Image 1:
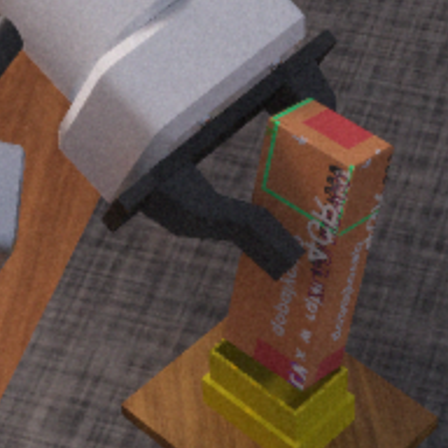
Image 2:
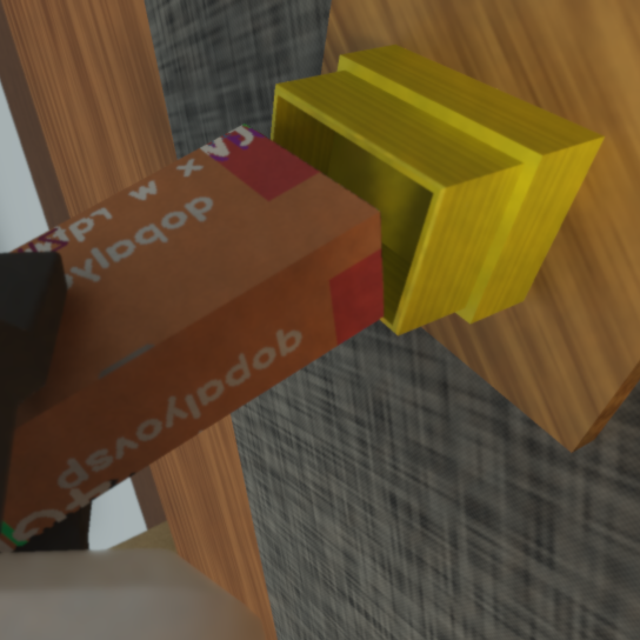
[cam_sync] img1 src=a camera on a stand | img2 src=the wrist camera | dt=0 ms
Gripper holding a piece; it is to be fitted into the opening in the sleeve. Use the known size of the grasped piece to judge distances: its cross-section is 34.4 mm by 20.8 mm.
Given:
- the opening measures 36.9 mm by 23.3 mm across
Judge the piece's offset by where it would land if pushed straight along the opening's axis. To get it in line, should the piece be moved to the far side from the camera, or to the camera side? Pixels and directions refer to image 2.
To the camera side, 1 mm.
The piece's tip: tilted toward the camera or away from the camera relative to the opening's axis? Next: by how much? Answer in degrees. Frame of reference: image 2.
toward, 9.6°
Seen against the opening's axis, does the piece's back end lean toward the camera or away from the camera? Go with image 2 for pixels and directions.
away
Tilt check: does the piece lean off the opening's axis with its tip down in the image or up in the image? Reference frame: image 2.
up
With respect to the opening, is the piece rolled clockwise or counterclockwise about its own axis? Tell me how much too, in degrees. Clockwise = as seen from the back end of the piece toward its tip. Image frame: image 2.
counterclockwise, 2.5°
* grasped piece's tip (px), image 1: (281, 353)
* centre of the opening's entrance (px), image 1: (277, 359)
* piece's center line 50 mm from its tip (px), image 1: (308, 233)
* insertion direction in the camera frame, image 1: [0.04, 0.73, 0.68]
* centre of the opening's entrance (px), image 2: (333, 206)
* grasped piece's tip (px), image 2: (315, 214)
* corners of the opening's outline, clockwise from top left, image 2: (277, 94), (433, 193), (392, 325), (265, 215)
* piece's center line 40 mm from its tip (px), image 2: (103, 338)
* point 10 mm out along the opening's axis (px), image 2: (282, 221)
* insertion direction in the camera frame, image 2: [0.88, -0.33, 0.36]
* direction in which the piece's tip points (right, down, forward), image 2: [0.84, -0.51, 0.16]
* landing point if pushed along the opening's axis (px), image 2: (329, 210)
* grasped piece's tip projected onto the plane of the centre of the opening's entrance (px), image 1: (281, 358)
